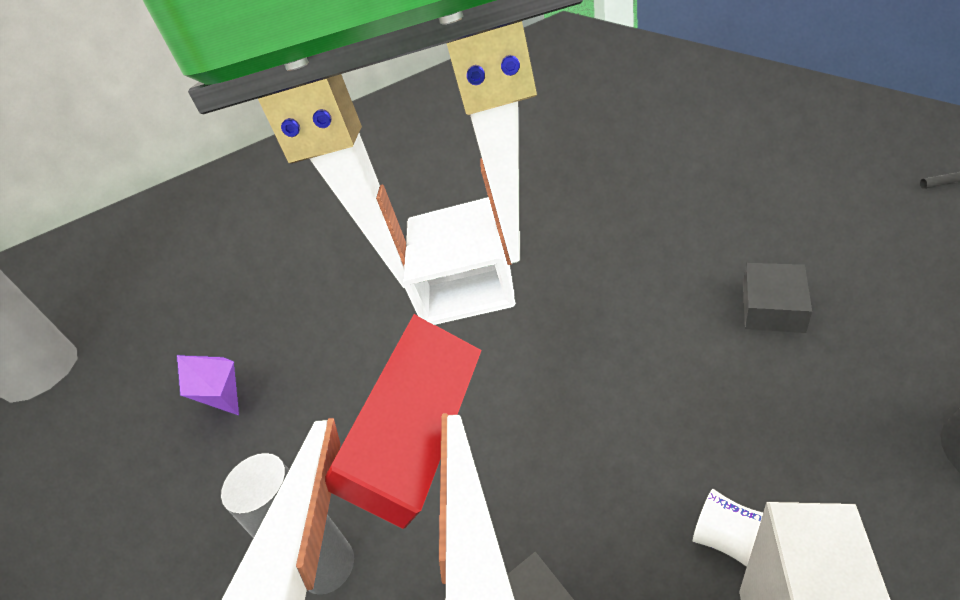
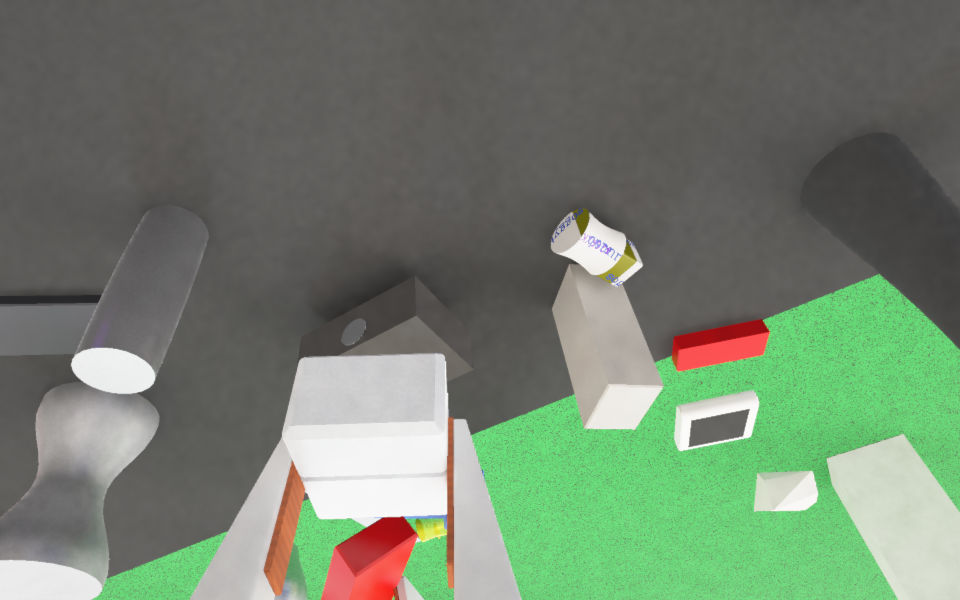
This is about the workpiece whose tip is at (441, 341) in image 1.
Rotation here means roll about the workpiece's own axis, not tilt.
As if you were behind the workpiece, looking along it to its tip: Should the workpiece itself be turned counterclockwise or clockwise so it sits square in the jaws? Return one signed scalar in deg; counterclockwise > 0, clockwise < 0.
27

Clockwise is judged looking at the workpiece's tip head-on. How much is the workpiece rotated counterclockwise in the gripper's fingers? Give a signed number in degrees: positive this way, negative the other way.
27

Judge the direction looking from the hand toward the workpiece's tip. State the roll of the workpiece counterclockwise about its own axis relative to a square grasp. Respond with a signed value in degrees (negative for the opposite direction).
-27
